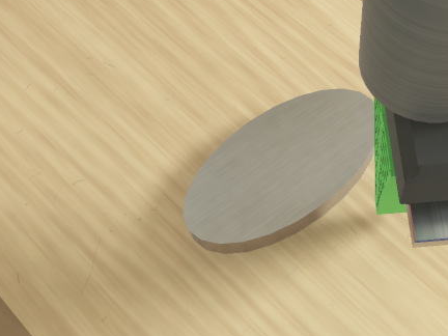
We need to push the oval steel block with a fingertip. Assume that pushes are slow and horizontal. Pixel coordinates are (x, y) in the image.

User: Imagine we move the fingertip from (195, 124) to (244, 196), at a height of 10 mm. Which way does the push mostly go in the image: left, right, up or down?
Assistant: down

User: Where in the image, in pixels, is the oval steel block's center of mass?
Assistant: (286, 167)

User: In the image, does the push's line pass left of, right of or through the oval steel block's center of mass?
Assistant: Left of it

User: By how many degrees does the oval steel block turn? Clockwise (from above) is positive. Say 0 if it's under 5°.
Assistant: -31
